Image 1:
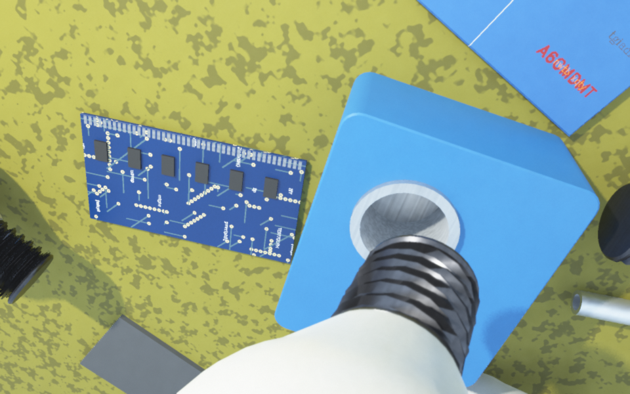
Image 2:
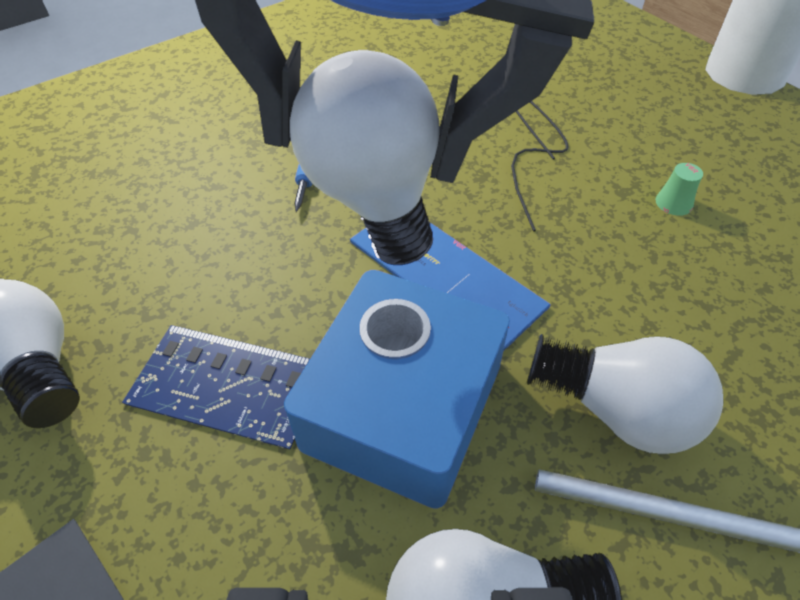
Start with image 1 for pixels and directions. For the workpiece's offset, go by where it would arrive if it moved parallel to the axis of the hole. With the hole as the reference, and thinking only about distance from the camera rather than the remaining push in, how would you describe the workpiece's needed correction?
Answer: Further from the camera
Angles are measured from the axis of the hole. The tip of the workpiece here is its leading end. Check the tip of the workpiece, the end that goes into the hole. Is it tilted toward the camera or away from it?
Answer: Away from it
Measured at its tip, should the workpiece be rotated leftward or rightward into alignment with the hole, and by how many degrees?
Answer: Leftward, 14°
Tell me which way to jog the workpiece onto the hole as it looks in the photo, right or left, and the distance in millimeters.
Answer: Left, 4.2 millimeters
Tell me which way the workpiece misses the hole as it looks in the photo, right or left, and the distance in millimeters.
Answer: Right, 4.2 millimeters
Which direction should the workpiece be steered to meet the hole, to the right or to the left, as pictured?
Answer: It should be steered to the left.
